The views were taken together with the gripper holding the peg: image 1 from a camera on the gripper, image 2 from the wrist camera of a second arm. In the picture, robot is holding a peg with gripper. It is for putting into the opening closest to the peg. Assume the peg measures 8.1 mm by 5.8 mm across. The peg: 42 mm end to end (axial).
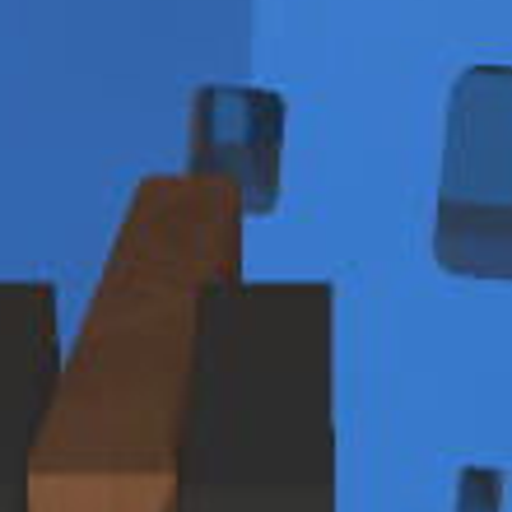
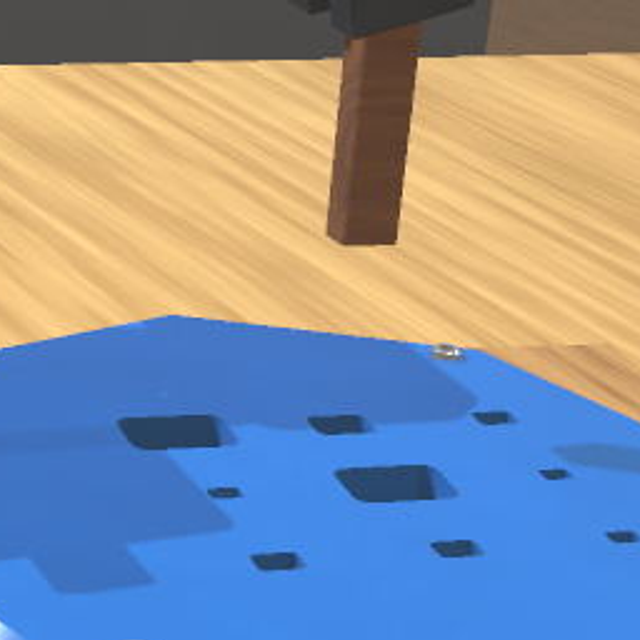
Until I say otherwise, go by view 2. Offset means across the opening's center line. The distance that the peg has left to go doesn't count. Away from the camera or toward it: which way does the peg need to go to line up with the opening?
toward
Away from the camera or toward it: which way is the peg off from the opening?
away
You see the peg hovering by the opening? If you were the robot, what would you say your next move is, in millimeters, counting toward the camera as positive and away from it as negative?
+1.7 mm
